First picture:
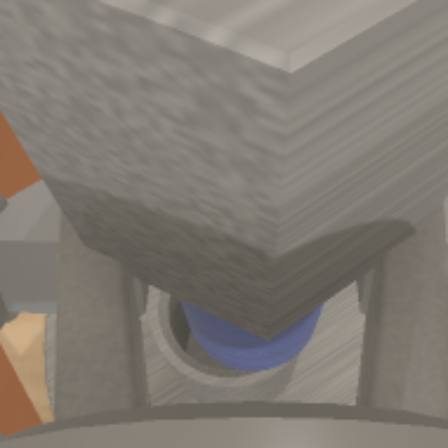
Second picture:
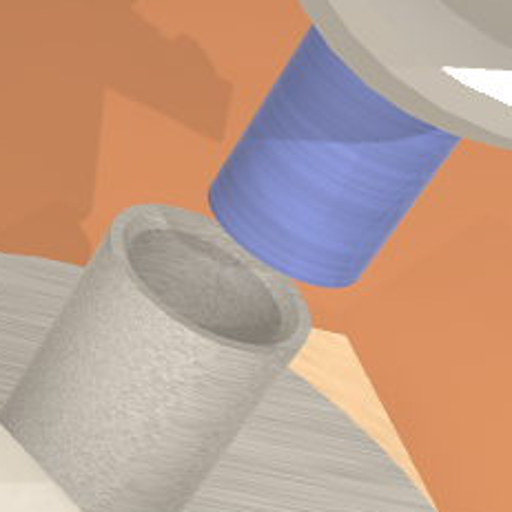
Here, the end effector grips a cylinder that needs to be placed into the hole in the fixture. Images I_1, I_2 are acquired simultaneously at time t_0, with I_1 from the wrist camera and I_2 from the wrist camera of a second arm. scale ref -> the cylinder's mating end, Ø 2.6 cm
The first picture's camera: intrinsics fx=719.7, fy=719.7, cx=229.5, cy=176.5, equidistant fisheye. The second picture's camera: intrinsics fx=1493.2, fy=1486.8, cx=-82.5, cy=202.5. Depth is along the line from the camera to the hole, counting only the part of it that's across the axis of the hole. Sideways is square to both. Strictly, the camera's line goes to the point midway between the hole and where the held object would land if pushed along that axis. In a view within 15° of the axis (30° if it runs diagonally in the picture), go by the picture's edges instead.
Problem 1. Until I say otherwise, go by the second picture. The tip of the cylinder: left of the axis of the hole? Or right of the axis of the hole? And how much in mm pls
5.4 mm right
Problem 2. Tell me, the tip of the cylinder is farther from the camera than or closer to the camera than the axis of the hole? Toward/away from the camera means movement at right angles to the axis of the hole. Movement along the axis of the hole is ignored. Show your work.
The second picture: tip at (284,229), hole at (211,275)
The first picture: tip at (252,306), hole at (229,307)
Let g be the gap along the axis, d the offset away from the second picture's camera, and s the offset to the right in the second picture
s ≈ 5.4 mm
In the second picture it looks 11.8 mm out along the axis: 0.88 g + 0.48 d - 0.01 s = 11.8
In the first picture it looks -0.4 mm out along the axis: 0.26 g + 0.95 d - 0.17 s = -0.4
Solving: g = 15.5 mm, d = -3.7 mm
=> closer
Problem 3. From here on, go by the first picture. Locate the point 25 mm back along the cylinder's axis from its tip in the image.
(252,267)
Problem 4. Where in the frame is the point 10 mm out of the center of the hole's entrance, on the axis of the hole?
(227,295)
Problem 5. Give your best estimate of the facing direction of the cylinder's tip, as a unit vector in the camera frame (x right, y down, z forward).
[0.03, 0.42, 0.91]
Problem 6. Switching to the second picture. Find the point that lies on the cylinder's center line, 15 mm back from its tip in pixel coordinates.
(336,152)
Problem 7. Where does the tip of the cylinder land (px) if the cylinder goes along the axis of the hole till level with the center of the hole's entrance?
(234,303)
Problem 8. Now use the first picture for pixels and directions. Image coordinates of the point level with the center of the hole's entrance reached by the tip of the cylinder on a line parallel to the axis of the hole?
(253,324)
